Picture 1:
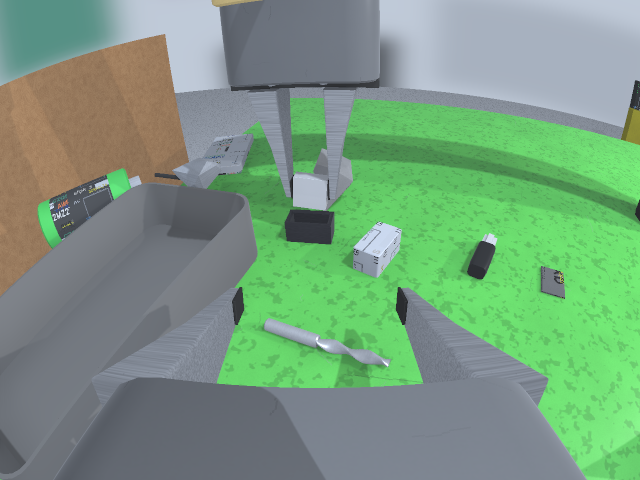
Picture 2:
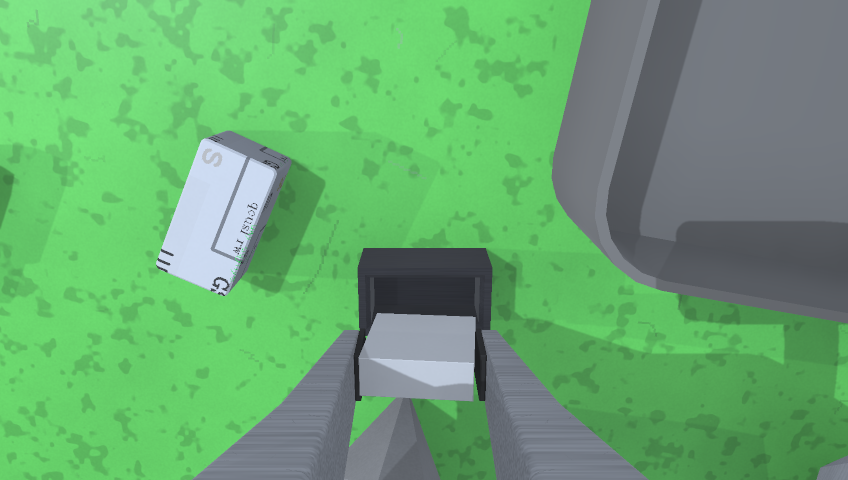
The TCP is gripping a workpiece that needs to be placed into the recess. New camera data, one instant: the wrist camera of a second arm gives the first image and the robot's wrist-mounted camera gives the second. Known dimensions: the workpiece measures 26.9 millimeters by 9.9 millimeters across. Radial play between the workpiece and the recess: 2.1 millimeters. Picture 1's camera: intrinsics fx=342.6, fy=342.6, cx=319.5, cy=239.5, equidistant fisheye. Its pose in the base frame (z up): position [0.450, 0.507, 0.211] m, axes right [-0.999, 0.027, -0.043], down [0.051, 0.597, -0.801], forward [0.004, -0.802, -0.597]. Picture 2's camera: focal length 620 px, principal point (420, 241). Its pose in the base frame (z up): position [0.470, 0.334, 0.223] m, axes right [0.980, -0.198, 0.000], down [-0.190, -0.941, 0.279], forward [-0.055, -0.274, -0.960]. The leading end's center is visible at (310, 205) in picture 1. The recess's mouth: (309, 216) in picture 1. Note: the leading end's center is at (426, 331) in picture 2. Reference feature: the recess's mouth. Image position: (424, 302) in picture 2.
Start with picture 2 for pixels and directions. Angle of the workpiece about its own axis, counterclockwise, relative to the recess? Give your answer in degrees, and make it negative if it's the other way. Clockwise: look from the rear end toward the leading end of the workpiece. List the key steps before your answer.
Across its leading end, its midline runs from (377, 329) to (475, 333)
Matched to the recess, that would run from (377, 329) to (475, 333)
So it's rolled about 0°
So: 0
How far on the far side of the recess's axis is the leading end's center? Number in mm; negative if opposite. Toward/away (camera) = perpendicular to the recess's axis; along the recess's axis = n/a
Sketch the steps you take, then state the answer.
Picture 2: leading end at (426, 331), recess at (424, 302)
Picture 1: leading end at (310, 205), recess at (309, 216)
Let g be the gap along the axis, d the offset away from picture 2's camera, and s the offset to the right in picture 2
s ≈ 0.2 mm
In picture 2 it looks 7.9 mm out along the axis: 0.37 g + 0.93 d = 7.9
In picture 1 it looks 9.5 mm out along the axis: 0.84 g + 0.53 d + 0.11 s = 9.5
Solving: g = 7.9 mm, d = 5.3 mm
So: 5.3
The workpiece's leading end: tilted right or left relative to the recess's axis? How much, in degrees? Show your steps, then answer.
Leading end at (426, 331)
20 mm back along its center line: (418, 365)
If it were straight, that would be at (426, 365)
The difference has a component of 7.9 px left
At about 4.1 px/mm, that's 7.9 / 4.1 = 1.9 mm
Its rear end leans asin(1.9 / 20) = 5° that way, so its leading end points right
So: 5° right
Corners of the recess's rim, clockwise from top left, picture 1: (293, 211), (329, 213), (327, 222), (289, 220)
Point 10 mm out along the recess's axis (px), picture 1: (309, 206)
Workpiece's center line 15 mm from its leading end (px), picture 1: (310, 189)
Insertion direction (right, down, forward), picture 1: [0.04, 0.80, 0.60]
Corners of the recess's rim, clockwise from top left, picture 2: (369, 279), (480, 279), (479, 325), (370, 325)
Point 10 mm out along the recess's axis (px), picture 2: (425, 316)
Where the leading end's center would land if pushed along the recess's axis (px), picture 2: (425, 319)
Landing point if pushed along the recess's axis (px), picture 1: (310, 213)
